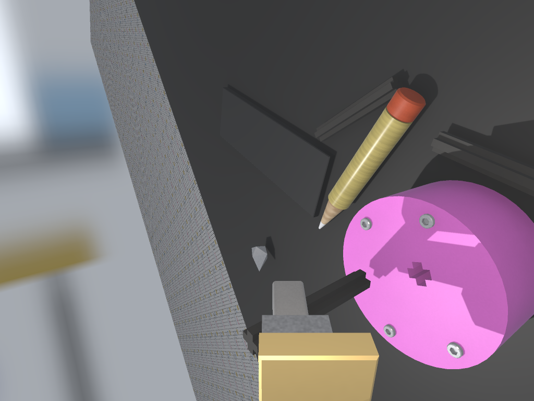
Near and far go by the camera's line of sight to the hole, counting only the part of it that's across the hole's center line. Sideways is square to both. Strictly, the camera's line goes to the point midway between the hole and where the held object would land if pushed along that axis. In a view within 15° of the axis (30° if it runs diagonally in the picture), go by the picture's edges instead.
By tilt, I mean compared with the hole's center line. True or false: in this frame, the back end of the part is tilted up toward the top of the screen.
False
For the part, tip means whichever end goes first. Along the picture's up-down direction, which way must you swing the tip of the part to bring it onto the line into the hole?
Downward
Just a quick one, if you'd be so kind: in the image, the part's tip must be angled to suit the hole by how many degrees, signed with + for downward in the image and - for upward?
+3°
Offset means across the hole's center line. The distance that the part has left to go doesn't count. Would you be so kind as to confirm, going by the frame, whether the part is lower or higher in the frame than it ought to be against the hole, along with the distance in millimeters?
Higher, 9.4 mm
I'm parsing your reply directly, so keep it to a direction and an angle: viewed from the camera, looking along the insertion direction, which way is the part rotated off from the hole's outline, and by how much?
clockwise 25°
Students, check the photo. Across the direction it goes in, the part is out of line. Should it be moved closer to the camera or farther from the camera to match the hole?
Closer
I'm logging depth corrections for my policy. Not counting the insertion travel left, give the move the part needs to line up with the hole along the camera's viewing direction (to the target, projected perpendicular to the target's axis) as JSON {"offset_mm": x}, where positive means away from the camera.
{"offset_mm": -24.7}
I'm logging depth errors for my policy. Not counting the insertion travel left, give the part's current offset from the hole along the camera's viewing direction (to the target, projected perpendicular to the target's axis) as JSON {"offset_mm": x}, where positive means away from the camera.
{"offset_mm": 24.7}
